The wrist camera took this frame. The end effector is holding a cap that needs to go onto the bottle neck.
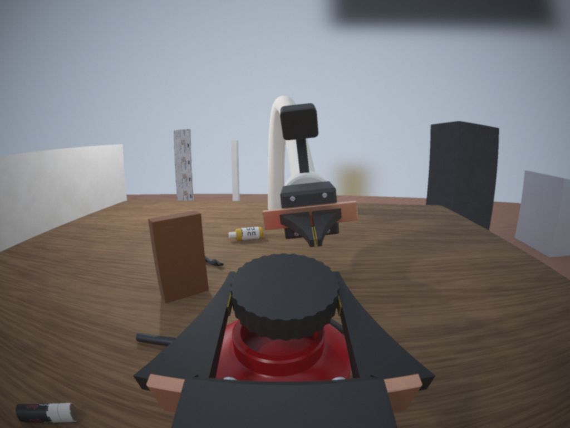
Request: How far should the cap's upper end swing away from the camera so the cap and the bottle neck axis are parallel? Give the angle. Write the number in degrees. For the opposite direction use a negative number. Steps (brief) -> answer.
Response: If it were straight, the cap would be seen about 58° from end-on
It's seen about 49° from end-on
Its upper end leans 58 - 49 = 9° closer to the camera, so its bottom points farther from the camera
Answer: 9
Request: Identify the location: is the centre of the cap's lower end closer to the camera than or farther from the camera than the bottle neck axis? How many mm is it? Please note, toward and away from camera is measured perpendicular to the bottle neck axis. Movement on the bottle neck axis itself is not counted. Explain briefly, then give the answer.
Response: Bottom at [284, 301], bottle neck at [278, 330]
Gap along the axis ≈ 16.3 mm
Pushed straight on, it lands at [284, 325]
Its miss has a component of 5.1 px farther from the camera
Scale that way ≈ 1.05 px/mm
Offset = 5.1 / 1.05 = 4.9 mm
Answer: 4.9 mm farther
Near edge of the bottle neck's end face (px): [278, 360]
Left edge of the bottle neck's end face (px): [234, 329]
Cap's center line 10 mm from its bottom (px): [284, 287]
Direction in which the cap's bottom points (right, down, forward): [0.00, 0.91, 0.41]
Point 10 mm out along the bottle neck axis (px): [278, 315]
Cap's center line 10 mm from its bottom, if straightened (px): [284, 285]
